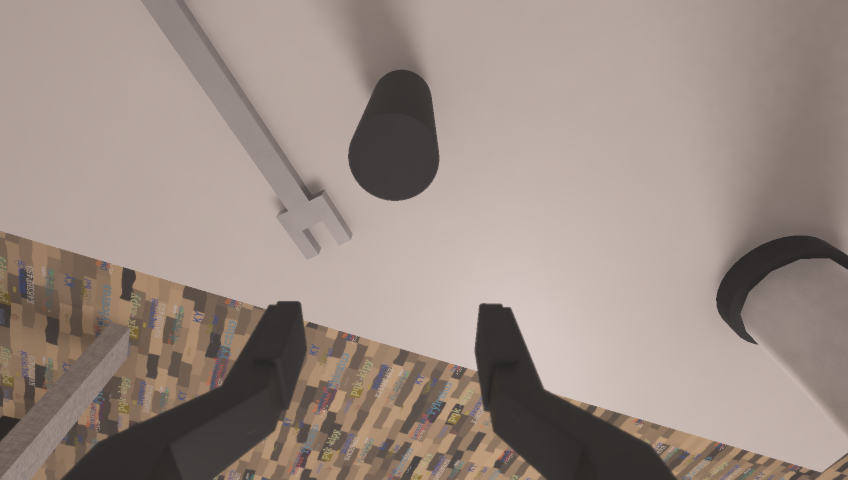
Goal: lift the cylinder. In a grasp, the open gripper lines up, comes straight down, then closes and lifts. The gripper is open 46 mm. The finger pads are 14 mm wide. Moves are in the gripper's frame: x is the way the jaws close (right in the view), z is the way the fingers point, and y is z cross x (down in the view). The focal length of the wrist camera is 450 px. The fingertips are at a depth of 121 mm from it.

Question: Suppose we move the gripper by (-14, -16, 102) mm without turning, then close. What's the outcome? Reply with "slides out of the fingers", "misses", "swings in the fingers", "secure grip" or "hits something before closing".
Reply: hits something before closing
